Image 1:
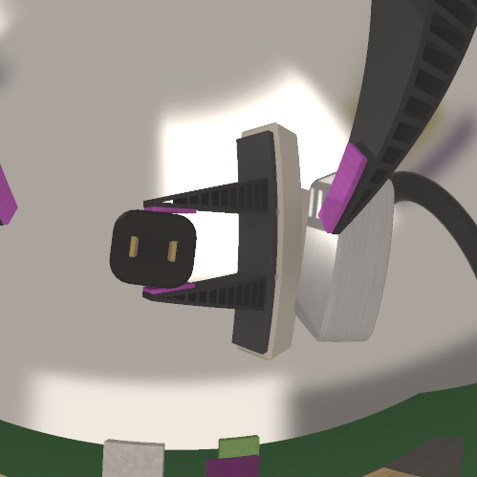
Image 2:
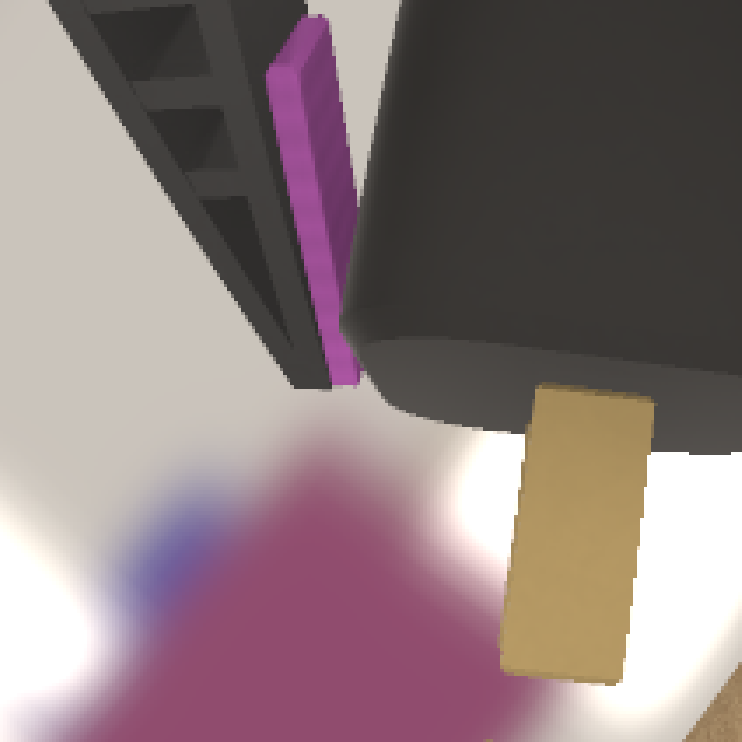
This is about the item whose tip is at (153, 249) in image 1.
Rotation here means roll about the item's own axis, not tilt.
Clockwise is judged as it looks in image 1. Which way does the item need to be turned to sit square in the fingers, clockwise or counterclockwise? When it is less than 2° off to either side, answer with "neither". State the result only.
counterclockwise

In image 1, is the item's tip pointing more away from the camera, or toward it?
toward

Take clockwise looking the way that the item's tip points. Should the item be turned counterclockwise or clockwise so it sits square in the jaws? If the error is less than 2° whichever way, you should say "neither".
clockwise

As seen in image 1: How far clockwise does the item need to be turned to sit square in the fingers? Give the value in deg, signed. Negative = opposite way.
-6
